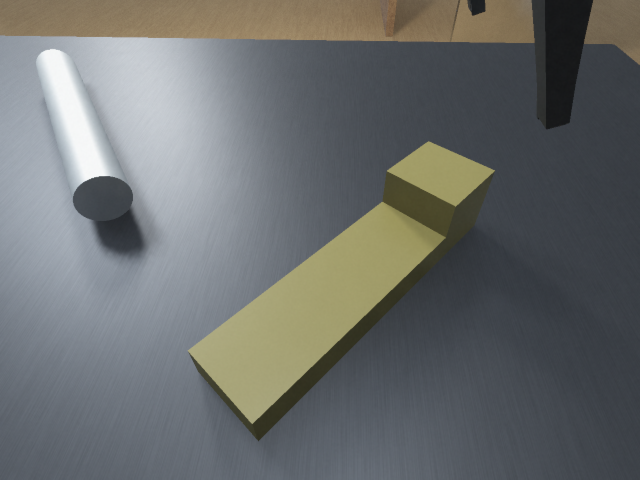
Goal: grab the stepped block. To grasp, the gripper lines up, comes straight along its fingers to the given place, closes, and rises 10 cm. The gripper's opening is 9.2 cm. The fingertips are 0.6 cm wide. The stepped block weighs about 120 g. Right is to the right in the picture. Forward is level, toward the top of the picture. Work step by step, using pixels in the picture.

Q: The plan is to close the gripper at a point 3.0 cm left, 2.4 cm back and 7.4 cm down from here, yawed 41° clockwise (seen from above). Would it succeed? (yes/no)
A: Open fingertips: [340, 295] and [457, 192]
Their height above the table: 2.2 cm
Way in: a finger hits the stepped block at [451, 160].
Answer: no
